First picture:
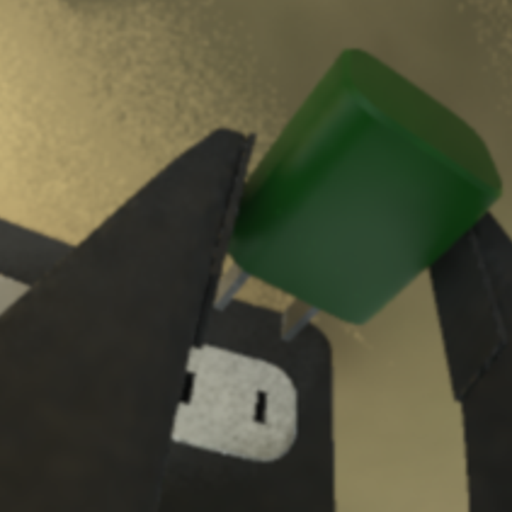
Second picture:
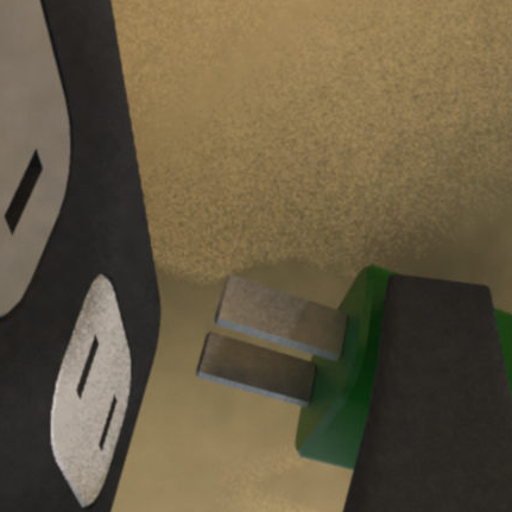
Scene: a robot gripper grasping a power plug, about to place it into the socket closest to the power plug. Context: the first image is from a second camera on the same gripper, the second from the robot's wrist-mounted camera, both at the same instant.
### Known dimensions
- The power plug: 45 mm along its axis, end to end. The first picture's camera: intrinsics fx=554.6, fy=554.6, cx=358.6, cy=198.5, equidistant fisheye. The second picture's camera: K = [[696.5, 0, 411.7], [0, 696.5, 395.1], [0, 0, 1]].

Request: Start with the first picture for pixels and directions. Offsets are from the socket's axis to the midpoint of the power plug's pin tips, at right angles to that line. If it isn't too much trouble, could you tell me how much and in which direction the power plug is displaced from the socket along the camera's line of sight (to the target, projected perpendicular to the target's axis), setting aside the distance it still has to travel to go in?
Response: 12 mm away from the camera
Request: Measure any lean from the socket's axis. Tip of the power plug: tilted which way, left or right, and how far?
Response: 12° to the left
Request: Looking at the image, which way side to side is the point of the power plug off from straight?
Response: Left
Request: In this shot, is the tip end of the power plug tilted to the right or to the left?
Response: It's tilted to the left.
